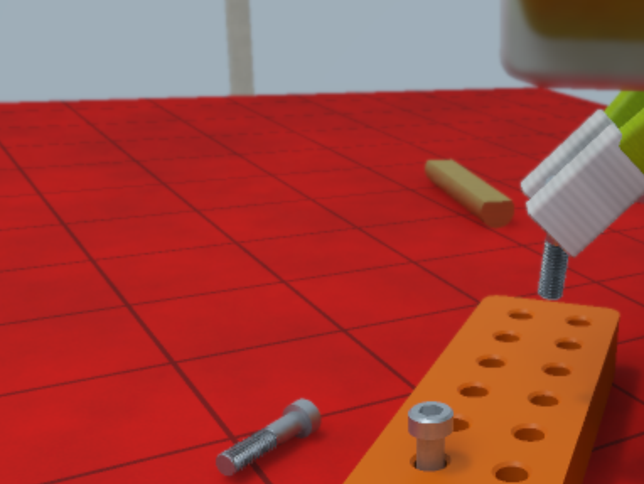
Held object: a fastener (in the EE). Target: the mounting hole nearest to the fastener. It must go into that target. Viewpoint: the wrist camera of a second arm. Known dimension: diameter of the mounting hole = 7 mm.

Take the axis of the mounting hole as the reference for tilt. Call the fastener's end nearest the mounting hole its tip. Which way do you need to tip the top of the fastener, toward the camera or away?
away

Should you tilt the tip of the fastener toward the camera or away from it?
toward

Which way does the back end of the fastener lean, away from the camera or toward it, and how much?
Toward the camera, 12 degrees.

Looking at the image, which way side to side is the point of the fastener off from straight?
Left

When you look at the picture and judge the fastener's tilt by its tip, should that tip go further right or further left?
The tip should go further right.

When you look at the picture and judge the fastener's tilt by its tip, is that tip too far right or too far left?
The tip is too far left.
